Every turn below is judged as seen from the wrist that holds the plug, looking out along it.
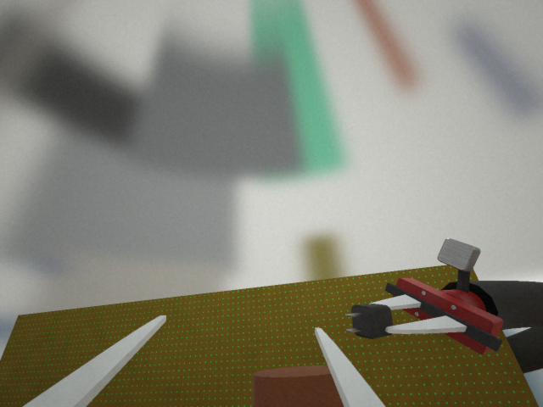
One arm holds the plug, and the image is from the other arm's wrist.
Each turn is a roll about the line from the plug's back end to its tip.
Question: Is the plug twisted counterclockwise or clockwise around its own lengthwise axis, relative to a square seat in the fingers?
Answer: Clockwise
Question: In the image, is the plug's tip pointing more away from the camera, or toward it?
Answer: Toward
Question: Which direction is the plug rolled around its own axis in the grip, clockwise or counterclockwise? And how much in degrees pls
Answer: 25 degrees clockwise
